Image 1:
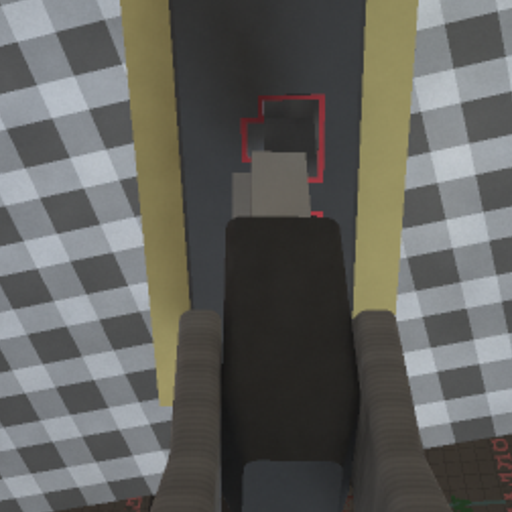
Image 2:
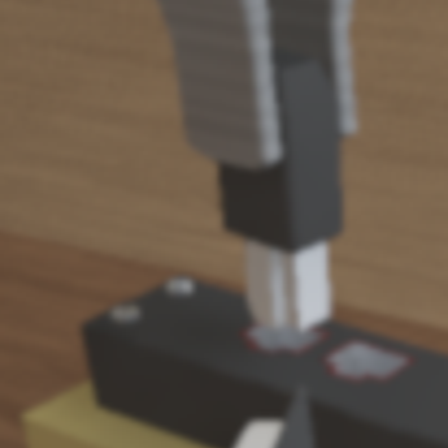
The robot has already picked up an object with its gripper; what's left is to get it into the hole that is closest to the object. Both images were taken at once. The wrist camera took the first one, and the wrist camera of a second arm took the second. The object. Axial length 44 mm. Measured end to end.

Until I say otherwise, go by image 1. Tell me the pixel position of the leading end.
(276, 188)
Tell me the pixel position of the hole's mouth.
(291, 139)
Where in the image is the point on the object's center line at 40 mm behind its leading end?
(288, 461)
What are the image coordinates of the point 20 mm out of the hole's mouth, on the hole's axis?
(294, 238)
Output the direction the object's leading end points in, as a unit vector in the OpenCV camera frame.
[0.00, -0.55, 0.84]
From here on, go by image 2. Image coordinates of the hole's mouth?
(285, 334)
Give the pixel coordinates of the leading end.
(289, 314)
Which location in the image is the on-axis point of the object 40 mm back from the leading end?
(273, 84)
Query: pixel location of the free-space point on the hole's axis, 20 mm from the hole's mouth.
(271, 227)
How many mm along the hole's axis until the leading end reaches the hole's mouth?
5.7 mm
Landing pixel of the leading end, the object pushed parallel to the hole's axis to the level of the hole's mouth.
(293, 343)
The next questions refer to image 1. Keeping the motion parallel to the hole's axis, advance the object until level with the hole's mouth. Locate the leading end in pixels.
(276, 162)
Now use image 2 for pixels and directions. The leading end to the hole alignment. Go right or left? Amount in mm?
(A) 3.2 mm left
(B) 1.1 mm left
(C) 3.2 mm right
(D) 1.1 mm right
B
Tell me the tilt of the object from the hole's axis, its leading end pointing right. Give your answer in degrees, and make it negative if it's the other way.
-3
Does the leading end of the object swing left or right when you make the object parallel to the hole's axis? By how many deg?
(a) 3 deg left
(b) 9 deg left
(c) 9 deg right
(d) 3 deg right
d
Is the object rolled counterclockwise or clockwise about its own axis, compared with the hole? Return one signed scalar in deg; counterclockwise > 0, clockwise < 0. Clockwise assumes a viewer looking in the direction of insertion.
-3
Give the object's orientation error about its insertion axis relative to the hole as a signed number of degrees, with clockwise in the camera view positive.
3°
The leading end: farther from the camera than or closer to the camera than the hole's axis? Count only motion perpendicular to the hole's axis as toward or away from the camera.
closer
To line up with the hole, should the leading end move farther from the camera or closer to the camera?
farther
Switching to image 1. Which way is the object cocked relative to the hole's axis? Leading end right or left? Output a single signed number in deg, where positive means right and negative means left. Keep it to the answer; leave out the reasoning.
-1
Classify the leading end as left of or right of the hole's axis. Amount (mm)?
left, 2.0 mm
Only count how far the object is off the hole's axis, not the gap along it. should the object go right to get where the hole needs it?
yes
